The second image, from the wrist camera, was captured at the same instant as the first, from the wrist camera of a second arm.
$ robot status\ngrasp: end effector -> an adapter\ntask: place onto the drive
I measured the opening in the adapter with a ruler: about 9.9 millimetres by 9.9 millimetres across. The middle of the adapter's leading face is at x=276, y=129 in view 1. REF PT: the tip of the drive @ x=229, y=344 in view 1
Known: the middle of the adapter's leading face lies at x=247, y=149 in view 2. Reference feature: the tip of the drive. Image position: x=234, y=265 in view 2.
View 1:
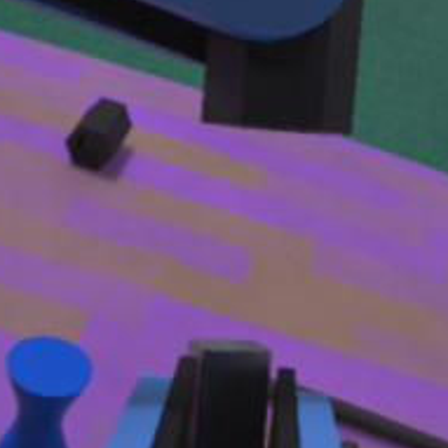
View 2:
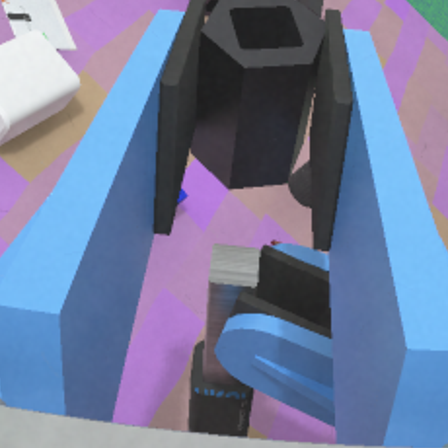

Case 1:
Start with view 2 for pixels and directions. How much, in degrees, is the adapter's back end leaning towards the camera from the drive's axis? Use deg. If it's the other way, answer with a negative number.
0
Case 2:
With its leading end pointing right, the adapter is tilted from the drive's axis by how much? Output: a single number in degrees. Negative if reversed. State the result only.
-1
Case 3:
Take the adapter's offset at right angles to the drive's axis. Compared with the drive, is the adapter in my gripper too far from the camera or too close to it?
It's too far from the camera.
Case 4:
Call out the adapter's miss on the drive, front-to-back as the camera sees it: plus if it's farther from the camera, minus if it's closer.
+4 mm
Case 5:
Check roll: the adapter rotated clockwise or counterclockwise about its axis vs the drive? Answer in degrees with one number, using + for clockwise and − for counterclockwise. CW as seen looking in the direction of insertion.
-16
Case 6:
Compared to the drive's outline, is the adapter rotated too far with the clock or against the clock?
against
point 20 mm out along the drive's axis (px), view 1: x=241, y=195
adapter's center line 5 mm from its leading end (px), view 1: x=279, y=92
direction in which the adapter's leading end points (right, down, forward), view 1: [-0.09, 0.97, 0.21]
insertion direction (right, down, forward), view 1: [-0.08, 0.98, 0.18]
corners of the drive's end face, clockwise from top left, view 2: x=212, y=243, x=260, y=248, x=257, y=287, x=208, y=282
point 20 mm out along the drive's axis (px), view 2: x=241, y=201
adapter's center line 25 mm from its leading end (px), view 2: x=263, y=41
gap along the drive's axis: 29 mm
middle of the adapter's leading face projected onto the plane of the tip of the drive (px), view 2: x=236, y=248
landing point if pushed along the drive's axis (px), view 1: x=258, y=345
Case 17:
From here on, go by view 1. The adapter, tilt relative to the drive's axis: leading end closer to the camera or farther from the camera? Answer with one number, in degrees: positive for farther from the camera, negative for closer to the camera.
1
